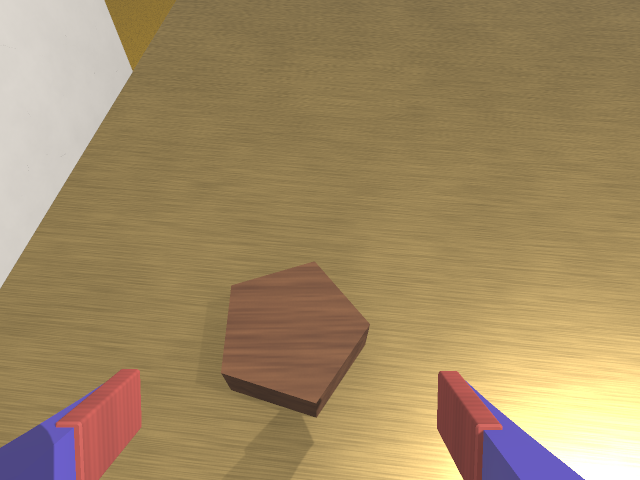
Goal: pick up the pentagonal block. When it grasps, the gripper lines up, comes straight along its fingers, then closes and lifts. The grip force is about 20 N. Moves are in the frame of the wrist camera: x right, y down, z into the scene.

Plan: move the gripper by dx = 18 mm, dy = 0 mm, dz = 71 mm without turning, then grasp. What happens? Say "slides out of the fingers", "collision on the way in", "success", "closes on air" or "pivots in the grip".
collision on the way in
